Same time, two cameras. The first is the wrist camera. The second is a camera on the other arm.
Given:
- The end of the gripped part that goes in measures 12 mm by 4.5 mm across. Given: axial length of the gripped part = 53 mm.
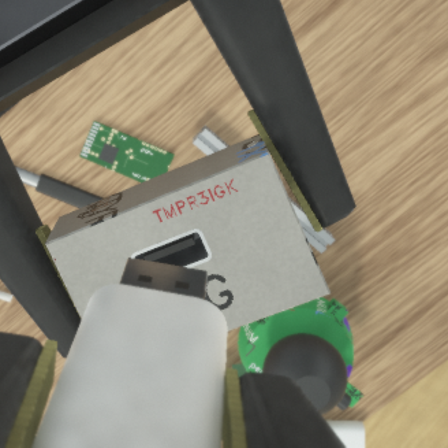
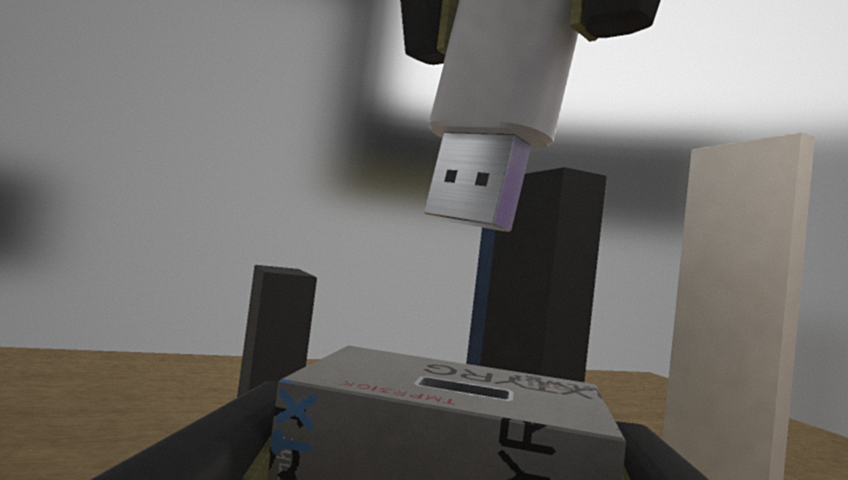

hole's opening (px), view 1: (171, 256)
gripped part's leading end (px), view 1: (166, 276)
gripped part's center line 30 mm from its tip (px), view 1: (137, 405)
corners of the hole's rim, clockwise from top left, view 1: (133, 256), (197, 231), (209, 256), (144, 281)
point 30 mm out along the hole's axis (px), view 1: (166, 332)
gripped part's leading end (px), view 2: (465, 222)
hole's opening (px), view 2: (464, 388)
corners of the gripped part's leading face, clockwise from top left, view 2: (422, 213), (492, 225), (511, 232), (442, 220)
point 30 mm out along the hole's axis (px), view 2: (488, 180)
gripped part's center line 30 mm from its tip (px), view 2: (517, 13)
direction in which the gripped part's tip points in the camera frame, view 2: [-0.24, 0.97, -0.07]
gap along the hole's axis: 23.3 mm
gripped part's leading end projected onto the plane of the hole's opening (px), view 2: (445, 395)
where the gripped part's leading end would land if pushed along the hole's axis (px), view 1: (169, 226)
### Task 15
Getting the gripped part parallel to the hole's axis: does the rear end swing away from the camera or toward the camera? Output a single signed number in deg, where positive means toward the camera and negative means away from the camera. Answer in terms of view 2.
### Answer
+3
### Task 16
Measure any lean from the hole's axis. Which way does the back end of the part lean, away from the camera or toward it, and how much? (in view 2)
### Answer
Away from the camera, 3 degrees.
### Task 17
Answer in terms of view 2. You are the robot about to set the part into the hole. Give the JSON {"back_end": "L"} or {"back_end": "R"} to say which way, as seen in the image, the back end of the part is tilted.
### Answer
{"back_end": "R"}
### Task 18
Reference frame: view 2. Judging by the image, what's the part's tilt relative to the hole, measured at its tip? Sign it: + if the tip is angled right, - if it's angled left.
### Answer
-7°
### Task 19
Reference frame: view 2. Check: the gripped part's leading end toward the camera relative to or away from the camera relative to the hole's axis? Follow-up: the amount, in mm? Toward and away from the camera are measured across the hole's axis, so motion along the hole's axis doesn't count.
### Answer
toward, 5.0 mm
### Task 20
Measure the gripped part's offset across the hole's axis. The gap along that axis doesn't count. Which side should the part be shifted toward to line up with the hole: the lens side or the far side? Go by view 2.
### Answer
the far side
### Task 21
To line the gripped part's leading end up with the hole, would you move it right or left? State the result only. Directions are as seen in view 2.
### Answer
right
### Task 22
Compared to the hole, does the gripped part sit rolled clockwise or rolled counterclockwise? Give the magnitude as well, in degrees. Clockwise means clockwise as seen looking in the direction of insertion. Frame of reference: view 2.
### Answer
clockwise, 31°
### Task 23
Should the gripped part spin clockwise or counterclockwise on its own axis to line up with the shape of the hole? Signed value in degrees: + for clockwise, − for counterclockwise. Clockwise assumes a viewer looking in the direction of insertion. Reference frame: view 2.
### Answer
-31
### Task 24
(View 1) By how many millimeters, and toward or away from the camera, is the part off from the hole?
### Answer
5.6 mm toward the camera.
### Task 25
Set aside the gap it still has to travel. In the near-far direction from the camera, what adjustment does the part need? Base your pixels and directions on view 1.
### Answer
Move it farther from the camera.
